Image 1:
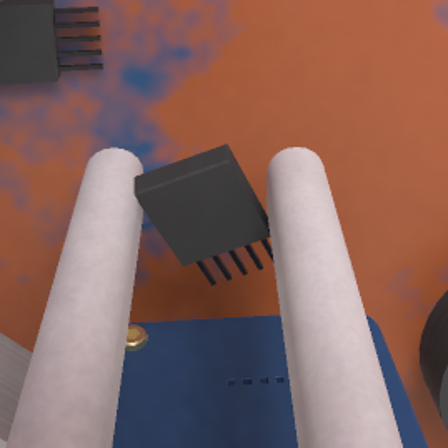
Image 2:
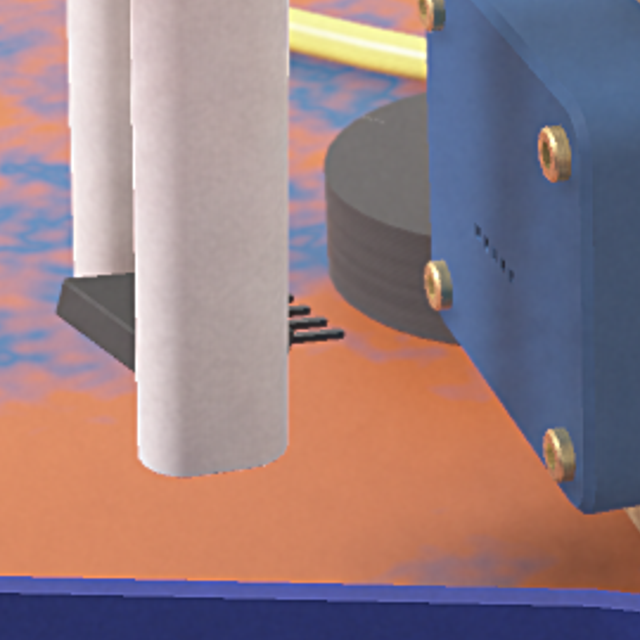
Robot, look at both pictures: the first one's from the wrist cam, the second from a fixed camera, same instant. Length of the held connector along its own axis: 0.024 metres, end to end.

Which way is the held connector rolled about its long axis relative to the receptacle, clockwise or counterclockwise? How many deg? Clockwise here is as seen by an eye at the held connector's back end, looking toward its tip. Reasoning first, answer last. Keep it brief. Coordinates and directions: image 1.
Across its tip, its midline runs from (211, 283) to (279, 261)
Matched to the receptacle, that would run from (211, 285) to (278, 259)
So it's rolled about 4° clockwise
=> 4° clockwise

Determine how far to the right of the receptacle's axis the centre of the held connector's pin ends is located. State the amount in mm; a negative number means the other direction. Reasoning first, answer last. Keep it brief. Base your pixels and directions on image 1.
Tip at (245, 272), receptacle at (263, 380)
Gap along the axis ≈ 19.2 mm
Pushed straight in, it lands at (243, 376)
Its miss has a component of 20.4 px left
Scale that way ≈ 6.34 px/mm
Offset = 20.4 / 6.34 = 3.2 mm
=> -3.2

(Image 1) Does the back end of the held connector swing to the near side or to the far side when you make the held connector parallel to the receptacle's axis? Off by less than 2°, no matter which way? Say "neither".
far side

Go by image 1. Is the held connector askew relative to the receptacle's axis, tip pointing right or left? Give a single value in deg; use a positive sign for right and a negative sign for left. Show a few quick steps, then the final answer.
Tip at (245, 272)
20 mm back along its center line: (192, 188)
If it were straight, that would be at (247, 152)
The difference has a component of 52.3 px left
At about 7.2 px/mm, that's 52.3 / 7.2 = 7.3 mm
Its back end leans asin(7.3 / 20) = 21° that way, so its tip points right
=> 21

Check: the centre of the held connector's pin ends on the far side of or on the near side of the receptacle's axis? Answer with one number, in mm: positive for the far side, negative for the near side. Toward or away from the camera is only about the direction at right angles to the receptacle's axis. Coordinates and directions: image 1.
0.7
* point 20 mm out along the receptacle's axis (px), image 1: (266, 271)
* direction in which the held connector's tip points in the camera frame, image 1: [0.36, 0.73, 0.58]
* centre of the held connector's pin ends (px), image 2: (307, 309)
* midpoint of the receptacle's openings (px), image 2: (494, 254)
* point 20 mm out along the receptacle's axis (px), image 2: (290, 286)
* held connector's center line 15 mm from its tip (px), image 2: (182, 321)
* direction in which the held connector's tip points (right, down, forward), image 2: [0.70, -0.03, 0.71]
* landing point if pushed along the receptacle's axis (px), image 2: (504, 278)

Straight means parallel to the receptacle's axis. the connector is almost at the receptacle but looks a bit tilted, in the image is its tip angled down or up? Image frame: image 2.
its tip is angled down.

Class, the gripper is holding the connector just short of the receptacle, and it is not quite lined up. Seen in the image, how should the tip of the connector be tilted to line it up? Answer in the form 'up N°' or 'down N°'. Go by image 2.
up 3°
